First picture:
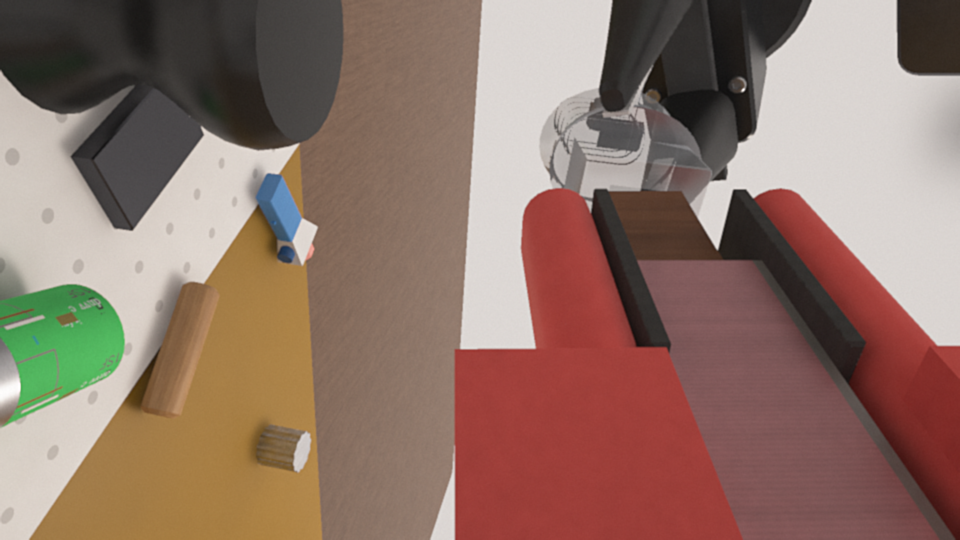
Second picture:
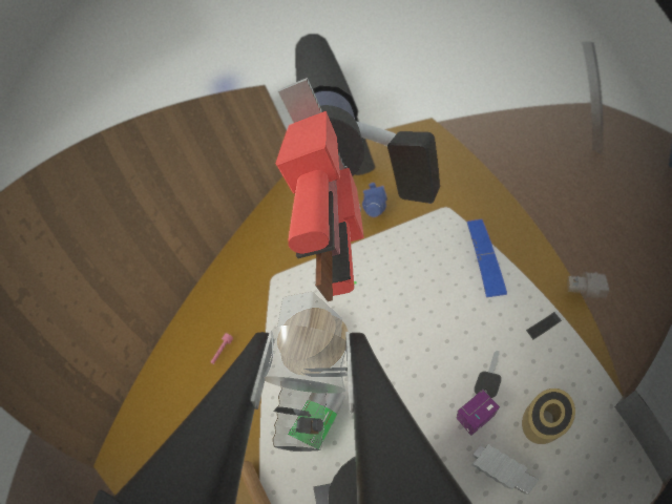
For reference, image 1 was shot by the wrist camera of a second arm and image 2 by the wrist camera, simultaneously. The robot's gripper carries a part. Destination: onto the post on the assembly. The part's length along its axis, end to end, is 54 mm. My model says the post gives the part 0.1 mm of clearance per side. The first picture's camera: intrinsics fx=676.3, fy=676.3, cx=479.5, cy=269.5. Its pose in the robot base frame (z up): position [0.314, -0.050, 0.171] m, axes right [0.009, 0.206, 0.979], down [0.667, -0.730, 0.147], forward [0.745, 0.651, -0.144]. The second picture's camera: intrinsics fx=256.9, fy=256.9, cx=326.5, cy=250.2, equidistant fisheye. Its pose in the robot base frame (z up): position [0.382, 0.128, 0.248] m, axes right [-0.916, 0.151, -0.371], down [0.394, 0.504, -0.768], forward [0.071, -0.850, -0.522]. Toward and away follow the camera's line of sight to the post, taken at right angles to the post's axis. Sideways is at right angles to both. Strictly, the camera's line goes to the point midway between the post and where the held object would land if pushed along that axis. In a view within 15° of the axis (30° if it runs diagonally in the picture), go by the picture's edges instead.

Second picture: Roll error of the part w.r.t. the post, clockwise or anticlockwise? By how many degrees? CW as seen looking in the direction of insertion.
7.3° anticlockwise
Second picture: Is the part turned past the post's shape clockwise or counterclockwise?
counterclockwise
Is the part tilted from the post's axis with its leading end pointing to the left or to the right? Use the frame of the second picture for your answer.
right
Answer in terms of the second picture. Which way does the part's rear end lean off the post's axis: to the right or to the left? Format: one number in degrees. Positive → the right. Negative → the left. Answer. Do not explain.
-4.6
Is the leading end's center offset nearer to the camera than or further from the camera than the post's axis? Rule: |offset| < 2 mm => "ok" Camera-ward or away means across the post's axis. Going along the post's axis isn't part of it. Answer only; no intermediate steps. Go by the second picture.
ok
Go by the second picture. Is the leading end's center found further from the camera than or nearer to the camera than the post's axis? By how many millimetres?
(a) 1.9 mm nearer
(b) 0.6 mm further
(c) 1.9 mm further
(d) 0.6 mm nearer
d
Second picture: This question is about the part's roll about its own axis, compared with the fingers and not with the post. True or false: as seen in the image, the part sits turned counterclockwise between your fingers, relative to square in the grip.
True
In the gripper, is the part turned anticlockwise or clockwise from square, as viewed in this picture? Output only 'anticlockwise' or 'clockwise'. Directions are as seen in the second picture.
anticlockwise
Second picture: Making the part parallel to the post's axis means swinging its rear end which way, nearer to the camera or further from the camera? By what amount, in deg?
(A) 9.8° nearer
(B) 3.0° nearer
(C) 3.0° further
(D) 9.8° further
B
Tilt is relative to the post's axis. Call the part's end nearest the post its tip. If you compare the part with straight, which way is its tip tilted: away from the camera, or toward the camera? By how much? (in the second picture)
Toward the camera, 3.0 degrees
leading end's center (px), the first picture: (643, 195)
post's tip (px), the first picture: (643, 197)
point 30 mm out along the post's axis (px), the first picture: (612, 133)
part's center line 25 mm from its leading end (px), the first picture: (614, 153)
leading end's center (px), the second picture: (314, 308)
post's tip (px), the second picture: (324, 293)
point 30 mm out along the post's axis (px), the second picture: (323, 363)
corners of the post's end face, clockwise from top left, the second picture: (315, 285), (320, 284), (332, 300), (327, 301)
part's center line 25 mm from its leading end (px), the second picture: (306, 369)
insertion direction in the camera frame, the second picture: [0.00, -0.75, 0.66]
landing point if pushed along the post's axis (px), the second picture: (314, 292)
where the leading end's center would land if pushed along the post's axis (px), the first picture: (652, 213)
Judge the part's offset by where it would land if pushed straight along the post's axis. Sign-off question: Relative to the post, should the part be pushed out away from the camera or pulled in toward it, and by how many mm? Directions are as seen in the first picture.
In toward the camera, 4.1 mm
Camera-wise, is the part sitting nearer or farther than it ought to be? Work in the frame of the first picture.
farther
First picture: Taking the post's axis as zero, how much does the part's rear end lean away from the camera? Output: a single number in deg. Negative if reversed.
4.1
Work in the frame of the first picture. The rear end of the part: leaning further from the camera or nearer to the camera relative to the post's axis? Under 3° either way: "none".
further
